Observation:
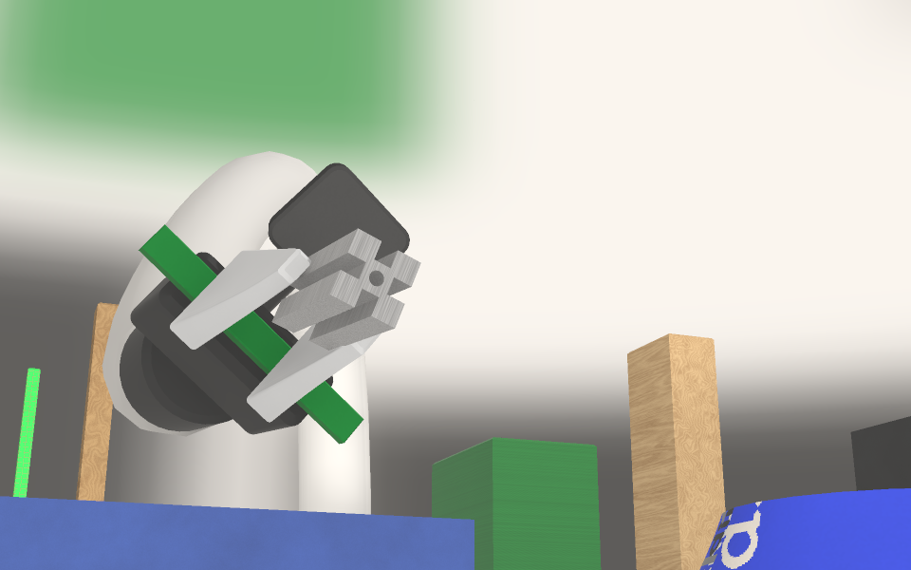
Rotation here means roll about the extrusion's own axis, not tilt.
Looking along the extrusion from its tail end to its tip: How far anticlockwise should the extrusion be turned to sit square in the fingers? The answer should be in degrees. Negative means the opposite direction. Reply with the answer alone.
18

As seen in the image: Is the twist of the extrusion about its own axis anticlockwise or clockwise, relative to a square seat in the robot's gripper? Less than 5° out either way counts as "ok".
anticlockwise

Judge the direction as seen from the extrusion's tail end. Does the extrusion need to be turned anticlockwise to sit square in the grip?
yes
